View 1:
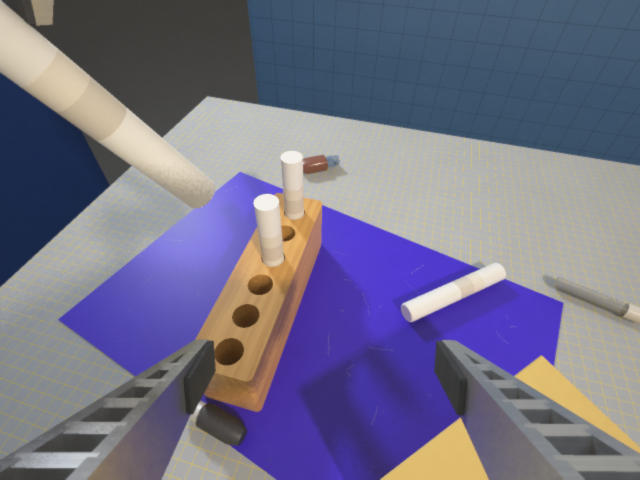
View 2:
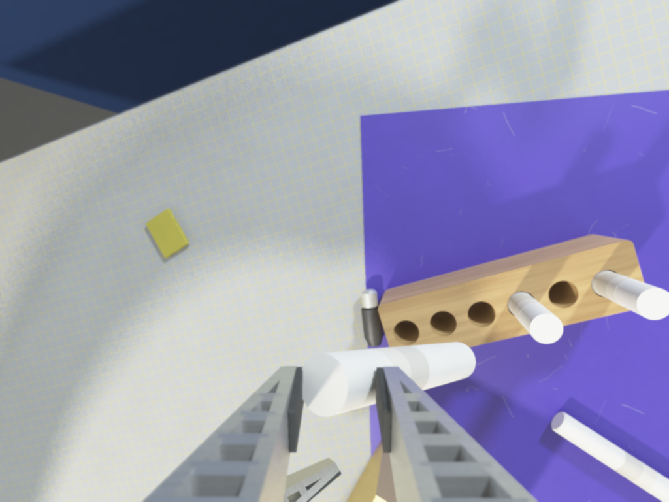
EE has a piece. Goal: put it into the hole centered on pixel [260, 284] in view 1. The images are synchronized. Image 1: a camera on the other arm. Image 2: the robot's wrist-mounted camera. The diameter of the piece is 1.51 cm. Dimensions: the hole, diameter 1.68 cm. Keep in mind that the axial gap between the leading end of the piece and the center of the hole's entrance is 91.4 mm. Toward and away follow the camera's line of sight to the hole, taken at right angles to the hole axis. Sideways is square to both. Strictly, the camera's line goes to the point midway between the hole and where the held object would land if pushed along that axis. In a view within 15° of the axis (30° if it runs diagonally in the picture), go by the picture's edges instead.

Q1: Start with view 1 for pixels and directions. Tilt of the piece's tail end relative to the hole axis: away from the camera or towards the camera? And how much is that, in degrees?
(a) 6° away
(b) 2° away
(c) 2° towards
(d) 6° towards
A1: d
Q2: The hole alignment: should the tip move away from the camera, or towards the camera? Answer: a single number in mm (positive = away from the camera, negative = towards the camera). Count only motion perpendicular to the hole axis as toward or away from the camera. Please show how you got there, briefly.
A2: View 1: tip at (202, 194), hole at (260, 284)
View 2: tip at (458, 360), hole at (481, 314)
Let g be the gap along the axis, d the offset away from view 1's camera, and s the offset to the right in view 1
s ≈ -18.8 mm
In view 1 it looks 43.8 mm out along the axis: 0.59 g + 0.8 d + 0.05 s = 43.8
In view 2 it looks -17.7 mm across the axis (right is positive): 0.94 d + 0.35 s = -17.7
Solving: g = 91.9 mm, d = -11.8 mm
=> 11.8
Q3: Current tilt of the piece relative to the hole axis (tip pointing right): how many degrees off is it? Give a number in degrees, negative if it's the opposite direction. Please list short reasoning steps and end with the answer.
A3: Tip at (202, 194)
50 mm back along its center line: (101, 115)
If it were straight, that would be at (169, 82)
The difference has a component of 75.7 px left
At about 3.18 px/mm, that's 75.7 / 3.18 = 23.8 mm
Its tail end leans asin(23.8 / 50) = 28° that way, so its tip points right
=> 28
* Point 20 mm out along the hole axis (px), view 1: (257, 265)
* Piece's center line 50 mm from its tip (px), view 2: (404, 369)
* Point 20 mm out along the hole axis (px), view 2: (486, 323)
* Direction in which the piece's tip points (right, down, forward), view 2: [0.59, 0.14, 0.79]
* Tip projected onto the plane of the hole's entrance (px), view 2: (445, 308)
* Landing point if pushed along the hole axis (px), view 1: (234, 306)
